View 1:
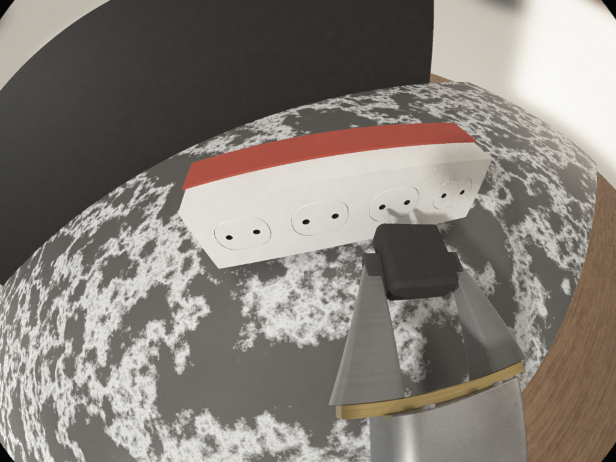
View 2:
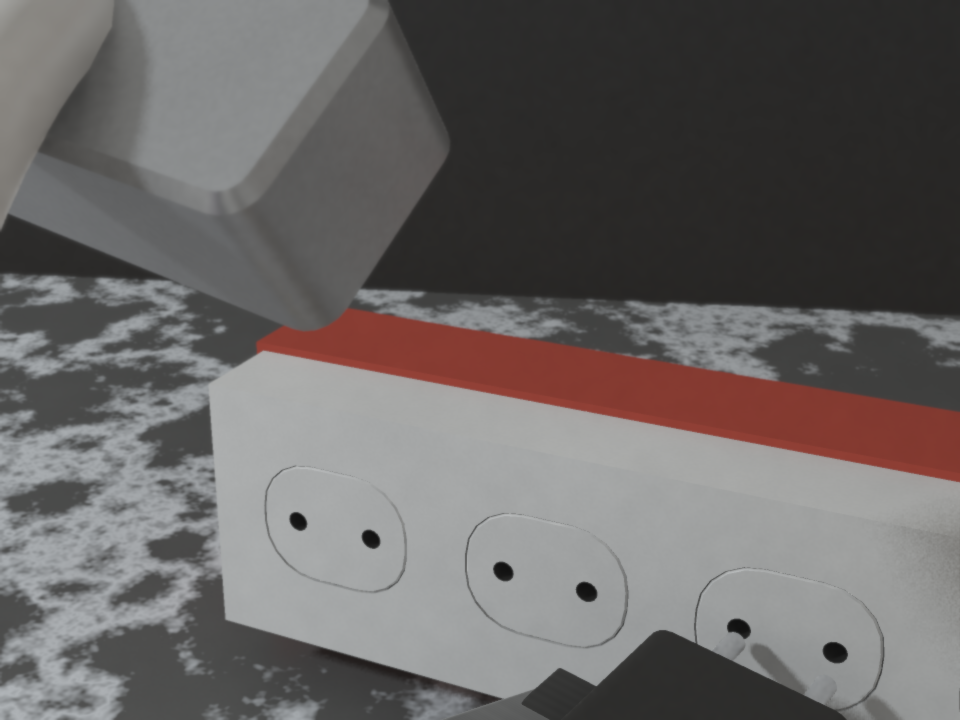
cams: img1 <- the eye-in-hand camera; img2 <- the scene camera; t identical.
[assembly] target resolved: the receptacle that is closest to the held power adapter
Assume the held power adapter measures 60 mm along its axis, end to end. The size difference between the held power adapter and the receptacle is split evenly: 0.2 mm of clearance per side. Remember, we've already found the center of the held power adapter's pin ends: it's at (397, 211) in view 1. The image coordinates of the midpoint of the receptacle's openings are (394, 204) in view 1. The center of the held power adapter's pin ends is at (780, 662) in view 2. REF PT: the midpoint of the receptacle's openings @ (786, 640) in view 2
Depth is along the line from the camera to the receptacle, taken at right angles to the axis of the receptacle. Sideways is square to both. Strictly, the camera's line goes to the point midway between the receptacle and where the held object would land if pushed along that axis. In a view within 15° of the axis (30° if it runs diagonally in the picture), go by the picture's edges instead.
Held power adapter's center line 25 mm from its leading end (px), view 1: (408, 240)
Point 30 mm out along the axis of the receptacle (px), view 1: (413, 239)
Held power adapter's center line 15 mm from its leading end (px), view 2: (750, 697)
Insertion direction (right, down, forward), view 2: [0.41, -0.34, 0.85]
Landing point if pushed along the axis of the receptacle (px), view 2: (786, 648)
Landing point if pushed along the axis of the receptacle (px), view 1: (394, 206)
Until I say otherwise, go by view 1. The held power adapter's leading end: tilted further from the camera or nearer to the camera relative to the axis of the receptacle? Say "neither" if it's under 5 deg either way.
Further
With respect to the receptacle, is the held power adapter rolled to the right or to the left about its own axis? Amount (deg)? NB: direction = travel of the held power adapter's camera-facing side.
7.1 deg right
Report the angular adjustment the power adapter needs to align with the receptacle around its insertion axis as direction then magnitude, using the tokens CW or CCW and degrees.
CCW 7.1
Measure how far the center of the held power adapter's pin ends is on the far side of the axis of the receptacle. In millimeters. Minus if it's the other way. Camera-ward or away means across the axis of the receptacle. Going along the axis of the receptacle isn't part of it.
1.5
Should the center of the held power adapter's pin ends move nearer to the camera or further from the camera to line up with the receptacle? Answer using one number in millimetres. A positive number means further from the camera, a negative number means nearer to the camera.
-1.5
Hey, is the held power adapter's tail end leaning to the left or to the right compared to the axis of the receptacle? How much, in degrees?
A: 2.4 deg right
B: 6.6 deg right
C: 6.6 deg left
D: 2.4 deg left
C
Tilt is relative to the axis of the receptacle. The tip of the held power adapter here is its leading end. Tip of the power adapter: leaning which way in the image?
Right
